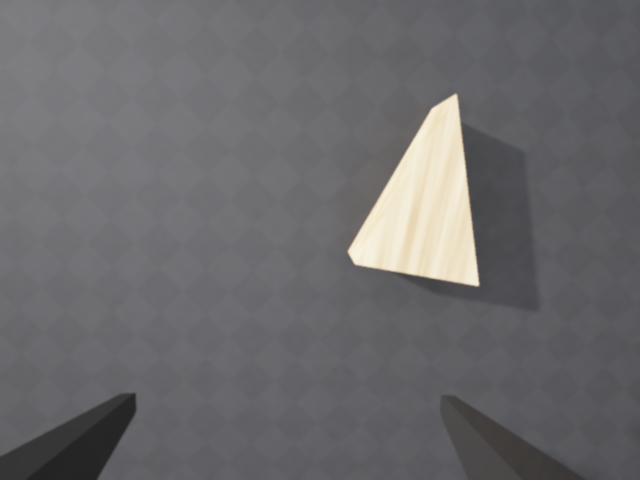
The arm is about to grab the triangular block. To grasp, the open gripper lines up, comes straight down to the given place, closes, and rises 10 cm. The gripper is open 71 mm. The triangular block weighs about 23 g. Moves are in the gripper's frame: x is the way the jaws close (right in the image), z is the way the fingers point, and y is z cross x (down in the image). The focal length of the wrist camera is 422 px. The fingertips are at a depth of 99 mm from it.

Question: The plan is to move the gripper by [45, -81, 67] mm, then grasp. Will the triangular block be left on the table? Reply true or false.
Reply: false
